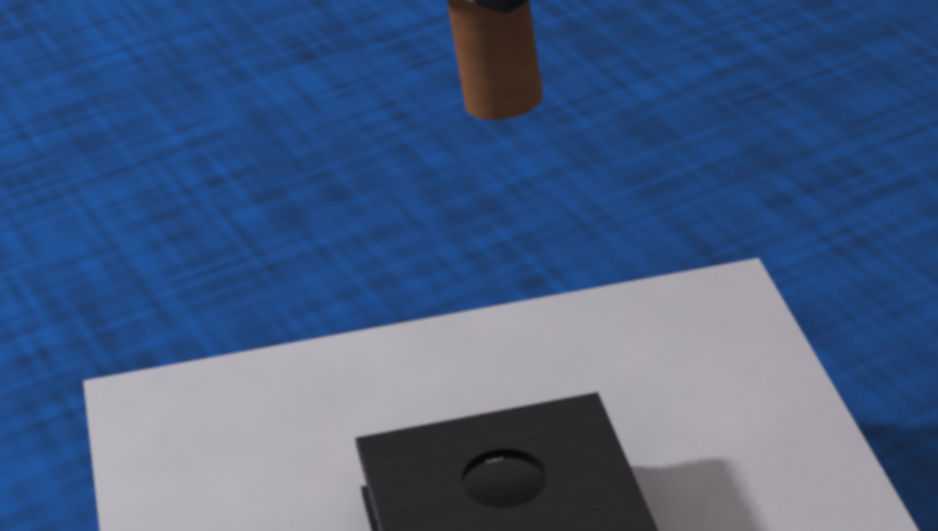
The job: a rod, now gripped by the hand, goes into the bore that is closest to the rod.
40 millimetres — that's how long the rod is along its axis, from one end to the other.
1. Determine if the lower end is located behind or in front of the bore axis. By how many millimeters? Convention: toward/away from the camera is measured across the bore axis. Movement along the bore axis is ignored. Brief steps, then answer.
Lower end at [504, 100], bore at [504, 477]
Gap along the axis ≈ 80.6 mm
Pushed straight in, it lands at [521, 459]
Its miss has a component of 17.2 px away from the viewer
Scale that way ≈ 3.58 px/mm
Offset = 17.2 / 3.58 = 4.8 mm
Answer: Behind, 4.8 mm
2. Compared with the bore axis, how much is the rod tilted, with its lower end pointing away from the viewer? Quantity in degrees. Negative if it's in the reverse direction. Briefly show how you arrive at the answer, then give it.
If it were straight, the rod would be seen about 58° from end-on
It's seen about 62° from end-on
Its upper end leans 62 - 58 = 4° away from the viewer, so its lower end points toward the viewer
Answer: -4
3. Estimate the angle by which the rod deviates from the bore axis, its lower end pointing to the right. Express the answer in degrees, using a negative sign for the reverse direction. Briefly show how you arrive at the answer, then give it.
Lower end at [504, 100]
10 mm back along its center line: [495, 46]
If it were straight, that would be at [501, 47]
The difference has a component of 5.9 px to the left
At about 6.15 px/mm, that's 5.9 / 6.15 = 1.0 mm
Its upper end leans asin(1.0 / 10) = 6° that way, so its lower end points to the right
Answer: 6
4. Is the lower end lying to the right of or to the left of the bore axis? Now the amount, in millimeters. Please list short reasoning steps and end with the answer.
Lower end at [504, 100], bore at [504, 477]
Gap along the axis ≈ 80.6 mm
Pushed straight in, it lands at [521, 459]
Its miss has a component of 18.5 px to the right
Scale that way ≈ 5.26 px/mm
Offset = 18.5 / 5.26 = 3.5 mm
Answer: Right, 3.5 mm
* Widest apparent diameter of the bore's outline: 86 px
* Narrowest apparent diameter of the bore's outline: 59 px
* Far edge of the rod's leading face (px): [503, 81]
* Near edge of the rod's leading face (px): [505, 119]
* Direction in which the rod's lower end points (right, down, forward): [0.16, 0.81, 0.56]
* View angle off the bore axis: 47°
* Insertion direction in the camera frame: [0.07, 0.78, 0.62]
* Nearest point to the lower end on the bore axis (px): [483, 116]
